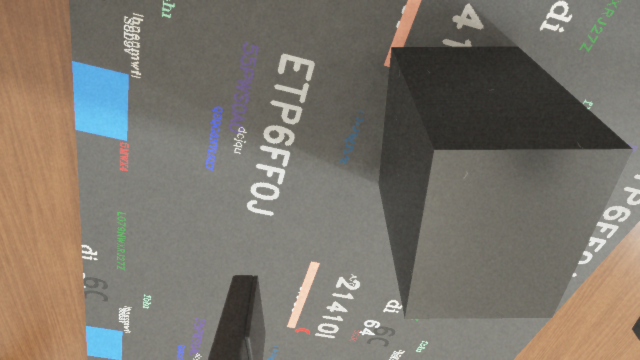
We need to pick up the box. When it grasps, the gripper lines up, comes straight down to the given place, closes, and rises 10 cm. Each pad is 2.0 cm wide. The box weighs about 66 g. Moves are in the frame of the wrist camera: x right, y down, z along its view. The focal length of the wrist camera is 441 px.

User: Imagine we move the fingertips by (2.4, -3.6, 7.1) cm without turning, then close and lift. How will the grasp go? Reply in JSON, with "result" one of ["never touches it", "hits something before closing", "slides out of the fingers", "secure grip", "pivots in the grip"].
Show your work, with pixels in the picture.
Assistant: Open fingertips: (348, 159) and (574, 156)
Their height above the table: 3.0 cm
Way in: clear.
The fingers overlap it by 4.8 cm from their tips.
Width at the pads: 4.9 cm
Once gripped, the pads press on it head-on.
Weight: about 66 g
Center of mass: (465, 172), 0.1 cm horizontally from the middle of where it's gripped
The pads can hold that.
Answer: {"result": "secure grip"}
